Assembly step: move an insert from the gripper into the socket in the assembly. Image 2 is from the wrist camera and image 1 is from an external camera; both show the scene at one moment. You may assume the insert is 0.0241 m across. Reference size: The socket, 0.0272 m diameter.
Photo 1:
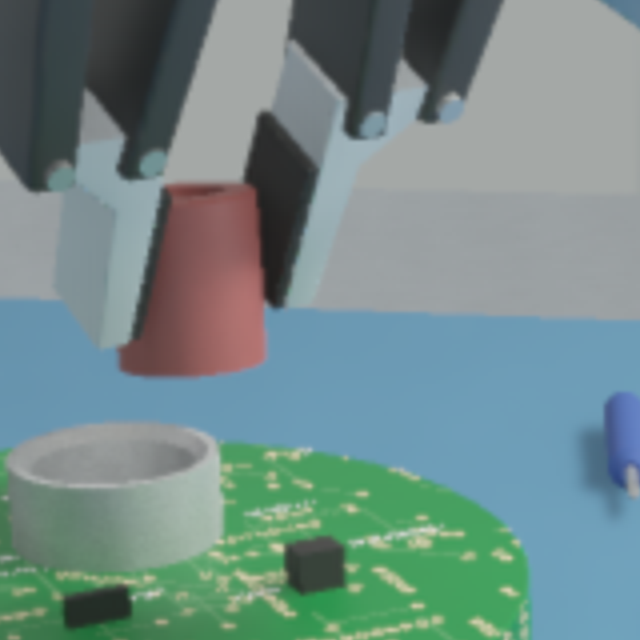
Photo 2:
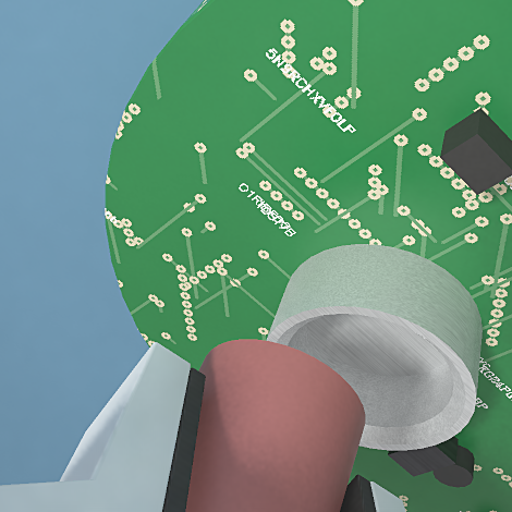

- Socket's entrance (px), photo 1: (112, 453)
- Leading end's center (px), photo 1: (192, 362)
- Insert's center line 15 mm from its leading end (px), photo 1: (186, 271)
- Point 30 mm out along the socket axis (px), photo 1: (101, 273)
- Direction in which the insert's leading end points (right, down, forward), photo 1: [0.06, 0.98, 0.20]
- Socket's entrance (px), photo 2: (365, 383)
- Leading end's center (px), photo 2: (281, 397)
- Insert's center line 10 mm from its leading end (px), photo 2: (256, 459)
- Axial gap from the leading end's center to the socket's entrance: 13 mm
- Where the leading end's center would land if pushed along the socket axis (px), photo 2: (305, 327)
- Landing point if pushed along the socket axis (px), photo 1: (196, 440)
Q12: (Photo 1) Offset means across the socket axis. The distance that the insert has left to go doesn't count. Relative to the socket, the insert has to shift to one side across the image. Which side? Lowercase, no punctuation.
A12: left
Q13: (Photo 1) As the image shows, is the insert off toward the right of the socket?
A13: Yes
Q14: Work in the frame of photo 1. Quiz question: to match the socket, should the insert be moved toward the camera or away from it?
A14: Toward it
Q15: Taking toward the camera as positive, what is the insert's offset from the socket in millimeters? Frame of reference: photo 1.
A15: -4 mm
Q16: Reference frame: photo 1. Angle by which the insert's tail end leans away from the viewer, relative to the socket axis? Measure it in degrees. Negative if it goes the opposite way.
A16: 4
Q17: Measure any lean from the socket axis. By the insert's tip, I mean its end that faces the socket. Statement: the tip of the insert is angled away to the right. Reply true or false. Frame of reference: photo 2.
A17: true
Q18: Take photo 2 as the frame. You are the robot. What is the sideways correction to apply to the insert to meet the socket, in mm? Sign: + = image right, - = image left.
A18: +11 mm
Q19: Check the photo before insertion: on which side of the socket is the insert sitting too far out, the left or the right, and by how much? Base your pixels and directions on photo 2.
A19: The left, 11 mm
